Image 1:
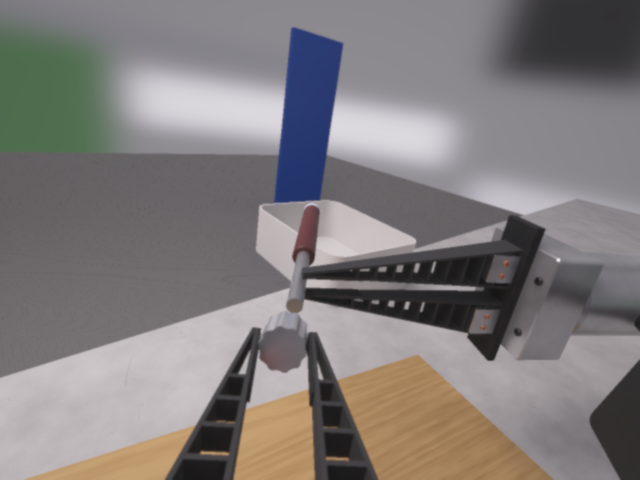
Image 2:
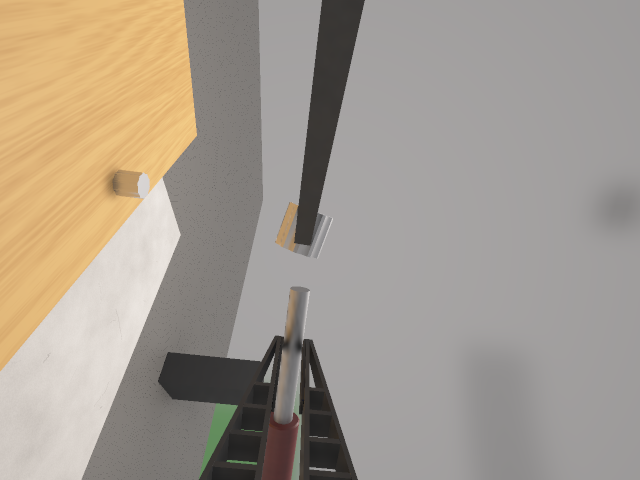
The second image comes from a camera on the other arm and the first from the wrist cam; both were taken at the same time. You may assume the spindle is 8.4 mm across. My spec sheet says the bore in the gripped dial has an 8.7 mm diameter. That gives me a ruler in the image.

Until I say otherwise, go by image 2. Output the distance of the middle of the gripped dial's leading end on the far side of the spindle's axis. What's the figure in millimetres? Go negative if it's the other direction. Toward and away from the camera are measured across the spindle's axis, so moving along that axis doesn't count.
2

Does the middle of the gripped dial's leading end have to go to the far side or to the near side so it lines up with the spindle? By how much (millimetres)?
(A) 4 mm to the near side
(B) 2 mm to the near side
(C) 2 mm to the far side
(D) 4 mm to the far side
B

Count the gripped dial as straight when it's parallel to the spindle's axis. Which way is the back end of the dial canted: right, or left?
It's canted right.

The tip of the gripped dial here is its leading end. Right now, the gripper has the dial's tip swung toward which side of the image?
Left

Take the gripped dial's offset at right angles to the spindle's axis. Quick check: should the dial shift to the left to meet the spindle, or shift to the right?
It should shift to the right.

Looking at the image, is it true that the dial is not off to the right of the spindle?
Yes
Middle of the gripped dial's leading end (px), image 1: (286, 331)
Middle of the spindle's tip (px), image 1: (294, 306)
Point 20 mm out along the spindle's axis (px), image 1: (289, 330)
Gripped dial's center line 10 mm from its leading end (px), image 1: (284, 341)
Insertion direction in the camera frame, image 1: [0.04, -0.36, 0.93]
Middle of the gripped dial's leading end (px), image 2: (296, 249)
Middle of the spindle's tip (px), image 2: (300, 289)
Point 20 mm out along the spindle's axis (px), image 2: (306, 242)
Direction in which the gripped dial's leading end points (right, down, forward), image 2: [-0.35, 0.93, 0.10]
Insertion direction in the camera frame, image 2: [-0.14, 0.98, 0.12]
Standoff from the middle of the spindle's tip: 16 mm
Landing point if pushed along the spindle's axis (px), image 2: (292, 287)
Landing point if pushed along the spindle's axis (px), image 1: (290, 311)

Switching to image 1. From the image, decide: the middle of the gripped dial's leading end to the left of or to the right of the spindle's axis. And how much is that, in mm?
1 mm left
